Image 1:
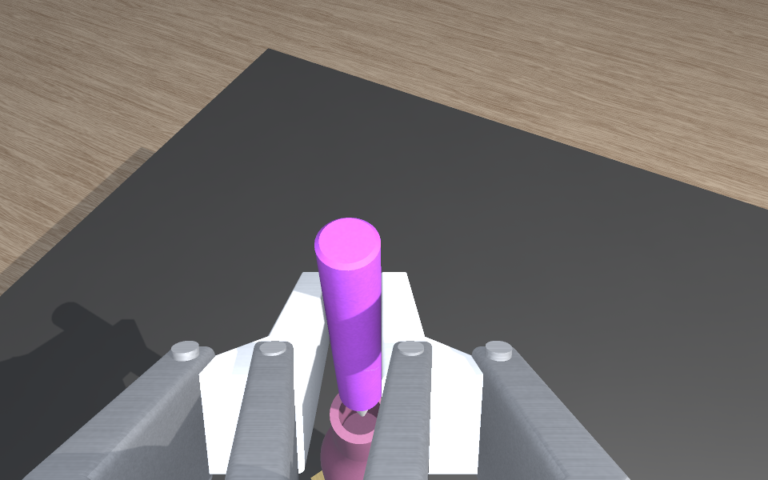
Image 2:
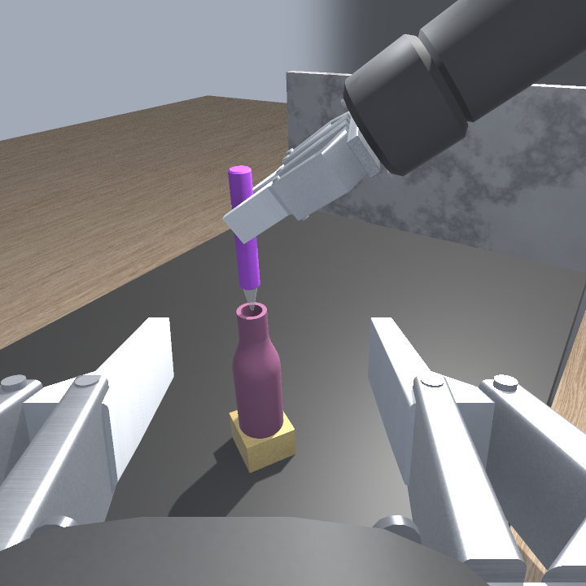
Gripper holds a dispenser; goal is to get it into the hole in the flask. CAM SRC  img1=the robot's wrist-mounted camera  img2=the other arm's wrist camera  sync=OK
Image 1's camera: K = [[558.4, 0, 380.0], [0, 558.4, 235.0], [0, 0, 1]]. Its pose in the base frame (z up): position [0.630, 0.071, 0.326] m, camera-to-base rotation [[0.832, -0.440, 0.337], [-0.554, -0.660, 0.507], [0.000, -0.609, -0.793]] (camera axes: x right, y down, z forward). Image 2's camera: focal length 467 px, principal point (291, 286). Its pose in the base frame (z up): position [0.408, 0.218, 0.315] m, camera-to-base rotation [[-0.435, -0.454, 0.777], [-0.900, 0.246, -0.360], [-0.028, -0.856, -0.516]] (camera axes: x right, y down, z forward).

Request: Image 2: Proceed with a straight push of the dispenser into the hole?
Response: Yes. It's lined up and straight, so push it straight in.

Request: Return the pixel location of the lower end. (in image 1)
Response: (362, 413)

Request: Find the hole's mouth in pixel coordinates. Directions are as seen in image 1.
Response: (360, 412)

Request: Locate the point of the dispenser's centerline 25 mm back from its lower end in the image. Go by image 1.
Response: (359, 384)

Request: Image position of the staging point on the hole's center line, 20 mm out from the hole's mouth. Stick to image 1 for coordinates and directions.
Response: (358, 390)

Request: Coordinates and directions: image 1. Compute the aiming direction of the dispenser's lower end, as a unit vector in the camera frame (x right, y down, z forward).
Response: [0.01, 0.61, 0.79]

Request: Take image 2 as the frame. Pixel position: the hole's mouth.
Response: (251, 310)

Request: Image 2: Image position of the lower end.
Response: (252, 309)

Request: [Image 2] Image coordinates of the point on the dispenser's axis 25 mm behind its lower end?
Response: (249, 278)

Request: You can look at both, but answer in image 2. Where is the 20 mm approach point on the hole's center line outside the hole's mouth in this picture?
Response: (249, 285)

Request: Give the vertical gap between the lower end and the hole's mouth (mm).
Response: 0.2

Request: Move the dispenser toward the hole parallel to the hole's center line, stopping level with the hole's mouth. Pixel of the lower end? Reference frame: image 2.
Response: (252, 310)

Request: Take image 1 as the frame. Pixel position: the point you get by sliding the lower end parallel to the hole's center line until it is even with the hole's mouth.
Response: (362, 413)

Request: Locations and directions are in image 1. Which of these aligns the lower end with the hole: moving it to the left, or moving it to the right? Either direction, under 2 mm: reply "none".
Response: none
